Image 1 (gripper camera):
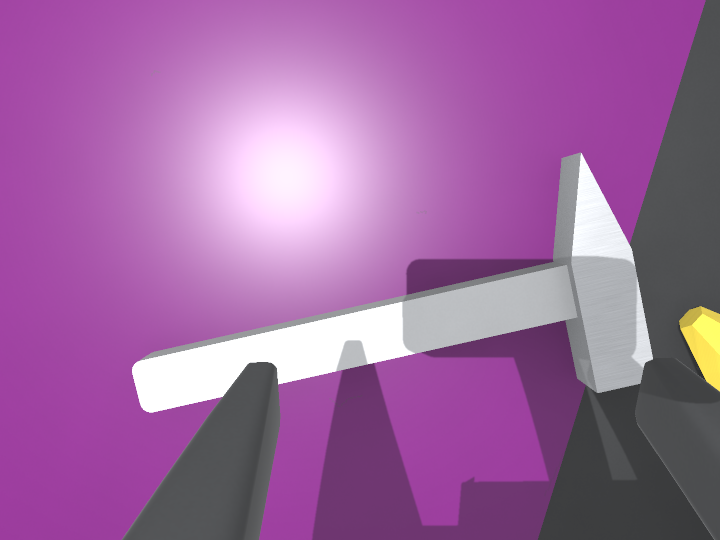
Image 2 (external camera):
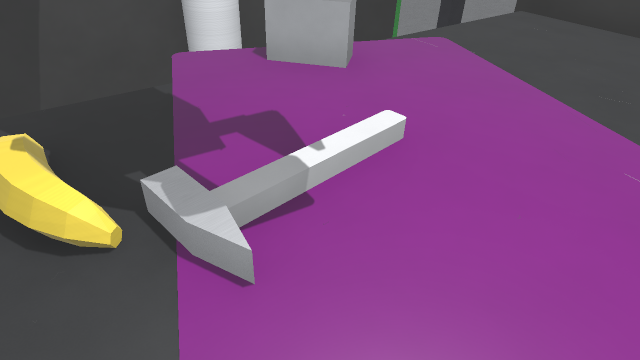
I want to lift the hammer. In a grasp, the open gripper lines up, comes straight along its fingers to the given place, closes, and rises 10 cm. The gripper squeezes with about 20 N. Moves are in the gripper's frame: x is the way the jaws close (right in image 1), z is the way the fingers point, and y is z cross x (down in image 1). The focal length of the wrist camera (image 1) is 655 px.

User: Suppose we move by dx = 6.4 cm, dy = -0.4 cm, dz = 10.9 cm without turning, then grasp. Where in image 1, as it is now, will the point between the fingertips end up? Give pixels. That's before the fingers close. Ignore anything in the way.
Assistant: [600, 197]

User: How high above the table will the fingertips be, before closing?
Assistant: 2.7 cm

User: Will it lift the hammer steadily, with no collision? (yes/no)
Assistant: no
